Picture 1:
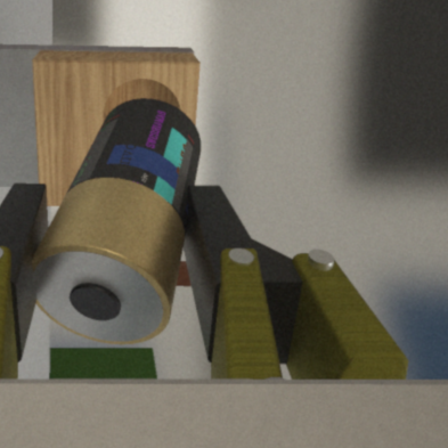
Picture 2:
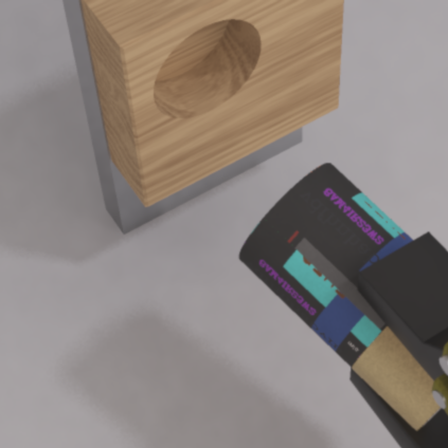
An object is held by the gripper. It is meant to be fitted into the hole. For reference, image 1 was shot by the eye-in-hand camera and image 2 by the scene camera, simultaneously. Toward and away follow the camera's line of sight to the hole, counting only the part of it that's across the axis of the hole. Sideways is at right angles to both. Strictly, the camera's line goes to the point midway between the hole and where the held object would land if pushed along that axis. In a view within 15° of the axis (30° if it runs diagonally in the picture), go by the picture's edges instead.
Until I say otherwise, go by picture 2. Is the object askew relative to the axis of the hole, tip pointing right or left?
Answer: Left

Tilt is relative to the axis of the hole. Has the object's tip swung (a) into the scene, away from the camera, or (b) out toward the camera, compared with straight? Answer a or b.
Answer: b

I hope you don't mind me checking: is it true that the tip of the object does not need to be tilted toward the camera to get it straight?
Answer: Yes
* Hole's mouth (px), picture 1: [142, 116]
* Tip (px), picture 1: [150, 142]
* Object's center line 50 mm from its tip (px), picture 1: [109, 260]
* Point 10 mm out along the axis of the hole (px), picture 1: [143, 124]
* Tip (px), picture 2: [284, 210]
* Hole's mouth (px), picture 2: [208, 70]
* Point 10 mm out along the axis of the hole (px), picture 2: [227, 94]
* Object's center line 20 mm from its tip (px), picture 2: [342, 265]
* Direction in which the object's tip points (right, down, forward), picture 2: [-0.71, -0.69, 0.17]
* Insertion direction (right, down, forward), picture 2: [-0.53, -0.71, 0.46]
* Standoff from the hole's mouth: 50 mm
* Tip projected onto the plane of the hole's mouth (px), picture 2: [182, 82]
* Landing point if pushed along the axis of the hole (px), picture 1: [143, 99]

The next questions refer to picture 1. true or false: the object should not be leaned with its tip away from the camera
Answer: false

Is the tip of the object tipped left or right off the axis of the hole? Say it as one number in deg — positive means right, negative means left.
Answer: 16.3

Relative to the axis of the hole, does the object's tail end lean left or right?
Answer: Left

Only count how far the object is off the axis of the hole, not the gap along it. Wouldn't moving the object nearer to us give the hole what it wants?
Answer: No

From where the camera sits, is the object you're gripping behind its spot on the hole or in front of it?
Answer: In front
